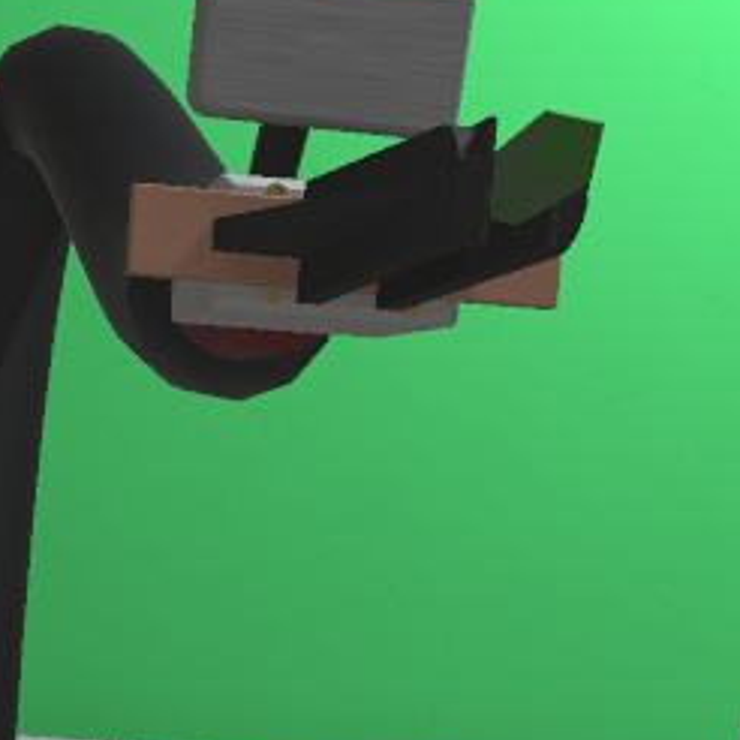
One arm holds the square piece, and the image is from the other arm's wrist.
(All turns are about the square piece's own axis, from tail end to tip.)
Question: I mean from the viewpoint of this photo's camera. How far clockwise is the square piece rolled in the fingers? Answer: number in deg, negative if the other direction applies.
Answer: 9

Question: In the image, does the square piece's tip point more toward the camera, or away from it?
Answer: Toward

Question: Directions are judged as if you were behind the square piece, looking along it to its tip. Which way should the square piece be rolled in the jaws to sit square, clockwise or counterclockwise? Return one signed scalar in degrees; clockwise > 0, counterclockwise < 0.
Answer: 9

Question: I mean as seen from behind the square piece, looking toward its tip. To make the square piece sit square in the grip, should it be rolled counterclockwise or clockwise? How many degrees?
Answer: Clockwise, 9°
